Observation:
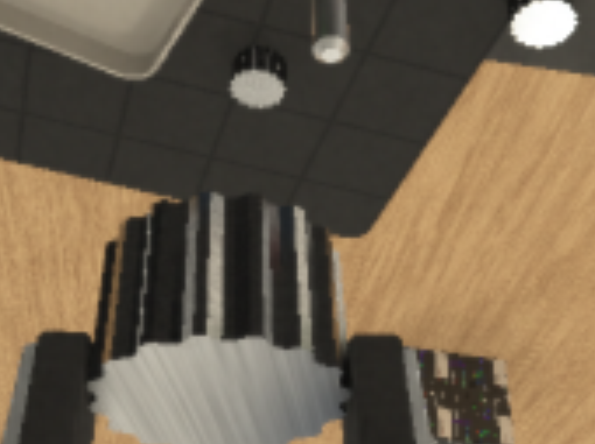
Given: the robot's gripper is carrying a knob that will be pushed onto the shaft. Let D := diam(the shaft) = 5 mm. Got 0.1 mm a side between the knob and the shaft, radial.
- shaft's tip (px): (331, 55)
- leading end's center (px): (222, 263)
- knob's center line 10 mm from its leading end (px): (220, 339)
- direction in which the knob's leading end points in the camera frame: [-0.01, -0.72, 0.70]
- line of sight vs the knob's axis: 56.5°
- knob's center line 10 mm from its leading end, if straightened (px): (218, 340)
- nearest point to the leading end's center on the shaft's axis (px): (342, 234)
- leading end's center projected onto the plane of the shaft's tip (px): (231, 87)
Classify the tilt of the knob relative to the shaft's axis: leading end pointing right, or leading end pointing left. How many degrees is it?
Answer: 1.7° left
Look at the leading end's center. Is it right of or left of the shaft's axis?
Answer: left
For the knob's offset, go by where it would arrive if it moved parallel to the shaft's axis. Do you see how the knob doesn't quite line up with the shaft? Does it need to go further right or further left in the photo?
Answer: It needs to go further right.
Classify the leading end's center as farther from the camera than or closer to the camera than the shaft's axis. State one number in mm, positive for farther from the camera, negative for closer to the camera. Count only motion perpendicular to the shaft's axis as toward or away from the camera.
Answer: 6.4
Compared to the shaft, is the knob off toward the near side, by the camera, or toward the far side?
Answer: Toward the far side, 6.4 mm.
